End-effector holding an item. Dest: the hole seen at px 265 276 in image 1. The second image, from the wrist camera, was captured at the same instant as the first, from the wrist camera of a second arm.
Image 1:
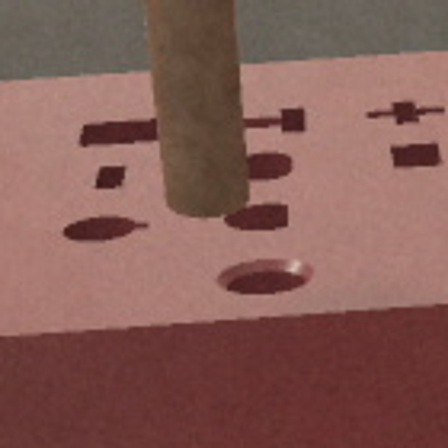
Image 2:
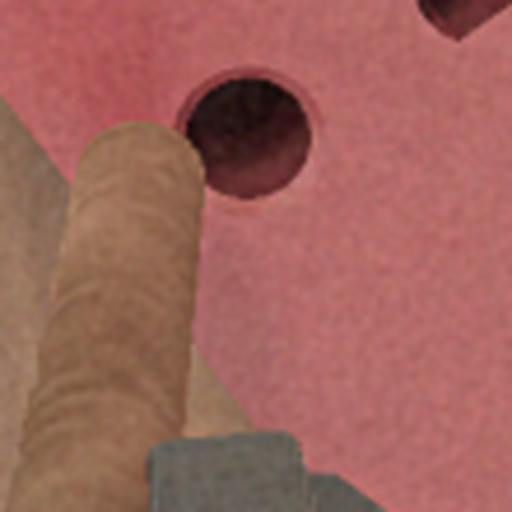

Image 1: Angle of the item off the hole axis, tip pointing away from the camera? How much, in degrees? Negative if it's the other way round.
+8
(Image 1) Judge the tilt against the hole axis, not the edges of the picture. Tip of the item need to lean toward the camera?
Yes
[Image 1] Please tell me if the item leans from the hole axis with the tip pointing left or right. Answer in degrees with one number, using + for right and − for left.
-1
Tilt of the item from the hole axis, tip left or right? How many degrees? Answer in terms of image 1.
left, 1°
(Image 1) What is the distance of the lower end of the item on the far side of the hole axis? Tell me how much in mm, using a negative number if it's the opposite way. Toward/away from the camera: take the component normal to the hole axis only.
-5.5
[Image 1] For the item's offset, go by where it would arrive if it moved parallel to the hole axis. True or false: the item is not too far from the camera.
True
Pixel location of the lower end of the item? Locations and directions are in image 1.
(207, 198)
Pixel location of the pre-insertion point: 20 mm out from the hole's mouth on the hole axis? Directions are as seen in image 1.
(243, 55)
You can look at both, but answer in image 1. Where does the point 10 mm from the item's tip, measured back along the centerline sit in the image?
(196, 87)
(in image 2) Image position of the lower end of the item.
(140, 182)
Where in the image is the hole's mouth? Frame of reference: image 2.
(249, 142)
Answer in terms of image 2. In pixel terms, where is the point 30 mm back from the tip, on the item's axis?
(107, 409)
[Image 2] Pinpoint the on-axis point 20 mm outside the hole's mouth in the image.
(280, 235)
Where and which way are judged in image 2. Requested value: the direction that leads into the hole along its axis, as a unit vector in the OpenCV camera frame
[0.03, -0.21, 0.98]
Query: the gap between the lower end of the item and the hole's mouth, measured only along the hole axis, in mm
9.5 mm
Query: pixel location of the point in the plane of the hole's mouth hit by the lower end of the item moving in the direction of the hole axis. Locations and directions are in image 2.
(132, 140)
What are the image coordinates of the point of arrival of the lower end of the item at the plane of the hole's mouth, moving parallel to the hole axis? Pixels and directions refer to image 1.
(219, 301)
